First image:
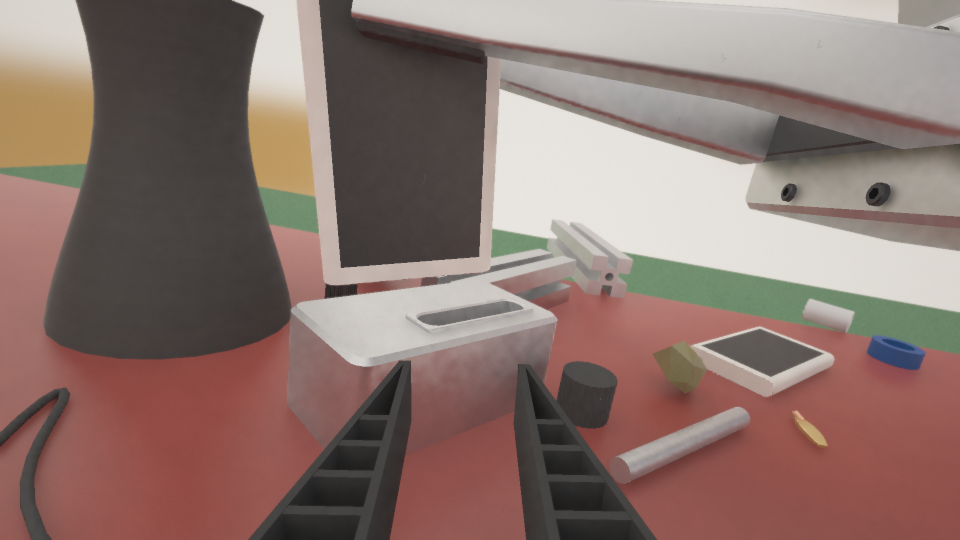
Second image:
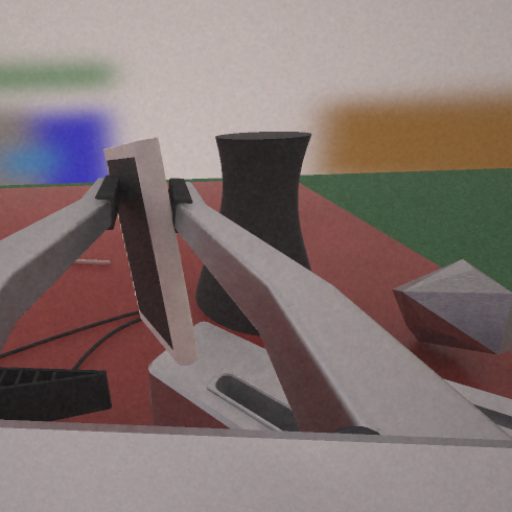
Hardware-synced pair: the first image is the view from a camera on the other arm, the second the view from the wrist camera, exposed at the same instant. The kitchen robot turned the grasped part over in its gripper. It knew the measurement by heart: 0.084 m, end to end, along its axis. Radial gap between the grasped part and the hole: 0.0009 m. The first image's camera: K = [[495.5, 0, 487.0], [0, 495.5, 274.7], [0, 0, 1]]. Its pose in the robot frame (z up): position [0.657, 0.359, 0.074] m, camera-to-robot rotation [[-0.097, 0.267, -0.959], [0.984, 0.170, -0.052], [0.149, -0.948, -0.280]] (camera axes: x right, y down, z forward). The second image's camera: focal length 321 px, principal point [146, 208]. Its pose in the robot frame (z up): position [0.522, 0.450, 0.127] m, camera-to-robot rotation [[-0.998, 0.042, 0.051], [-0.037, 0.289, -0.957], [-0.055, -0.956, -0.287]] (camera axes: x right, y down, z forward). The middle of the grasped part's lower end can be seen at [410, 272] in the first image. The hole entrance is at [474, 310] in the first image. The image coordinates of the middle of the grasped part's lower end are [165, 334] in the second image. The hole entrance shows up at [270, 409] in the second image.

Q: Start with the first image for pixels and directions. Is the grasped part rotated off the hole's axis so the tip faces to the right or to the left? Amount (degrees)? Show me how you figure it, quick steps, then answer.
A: Tip at [410, 272]
50 mm back along its center line: [406, 85]
If it were straight, that would be at [430, 87]
The difference has a component of 21.6 px to the left
At about 4.03 px/mm, that's 21.6 / 4.03 = 5.4 mm
Its rear end leans asin(5.4 / 50) = 6° that way, so its tip points to the right
=> 6° right

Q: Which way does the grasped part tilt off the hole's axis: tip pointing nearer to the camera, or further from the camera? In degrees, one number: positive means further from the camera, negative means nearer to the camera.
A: 8

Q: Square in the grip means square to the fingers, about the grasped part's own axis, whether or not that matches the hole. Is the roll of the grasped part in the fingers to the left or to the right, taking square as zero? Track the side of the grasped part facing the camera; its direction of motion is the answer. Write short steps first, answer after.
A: Across its tip, its midline runs from [324, 279] to [488, 265]
Square in the fingers, that would run from [329, 266] to [492, 277]
So it's rolled about 22° to the right
=> Right

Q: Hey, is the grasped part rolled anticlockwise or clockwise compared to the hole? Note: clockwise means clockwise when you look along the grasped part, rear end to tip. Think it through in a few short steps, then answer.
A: Across its tip, its midline runs from [324, 279] to [488, 265]
Matched to the hole, that would run from [333, 294] to [472, 254]
So it's rolled about 24° clockwise
=> Clockwise

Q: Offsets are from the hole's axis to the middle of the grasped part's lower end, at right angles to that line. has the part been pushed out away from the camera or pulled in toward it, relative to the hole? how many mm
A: pulled in toward the camera, 38.9 mm

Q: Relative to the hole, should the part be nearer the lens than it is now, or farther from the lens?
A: Farther
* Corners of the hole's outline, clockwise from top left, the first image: [412, 314], [509, 298], [528, 307], [431, 326]
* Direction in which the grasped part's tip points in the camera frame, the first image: [-0.05, 0.91, 0.41]
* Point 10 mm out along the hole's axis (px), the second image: [272, 389]
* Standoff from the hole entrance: 23.8 mm
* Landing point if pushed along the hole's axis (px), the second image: [167, 377]
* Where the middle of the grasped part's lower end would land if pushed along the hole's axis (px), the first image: [401, 347]

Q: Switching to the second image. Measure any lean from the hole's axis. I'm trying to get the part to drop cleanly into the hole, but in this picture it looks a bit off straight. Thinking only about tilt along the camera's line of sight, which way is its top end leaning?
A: Away from the camera
